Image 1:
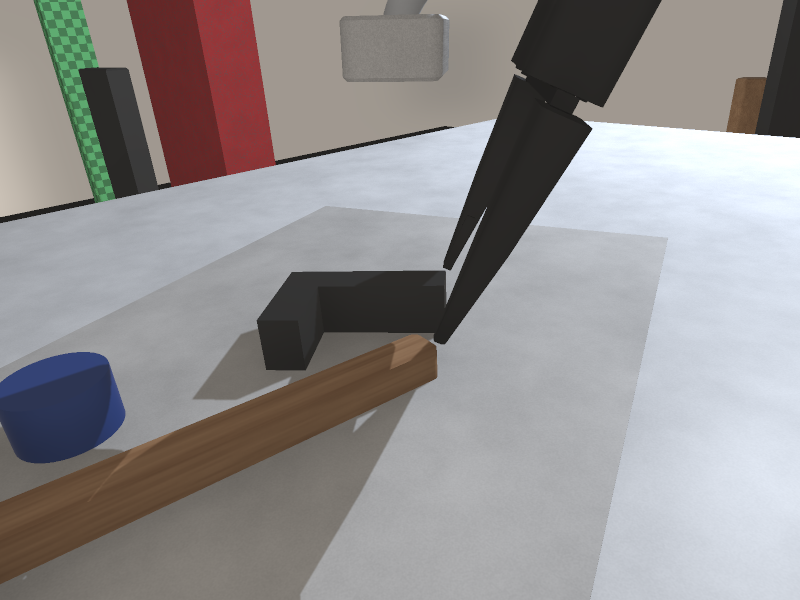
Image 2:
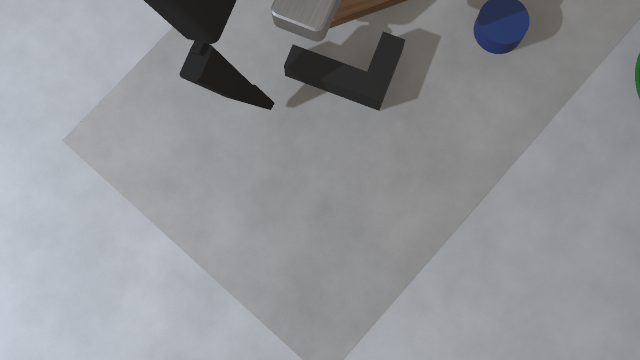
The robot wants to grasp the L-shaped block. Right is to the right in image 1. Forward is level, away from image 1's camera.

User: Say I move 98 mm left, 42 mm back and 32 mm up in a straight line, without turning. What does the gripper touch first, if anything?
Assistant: Nothing
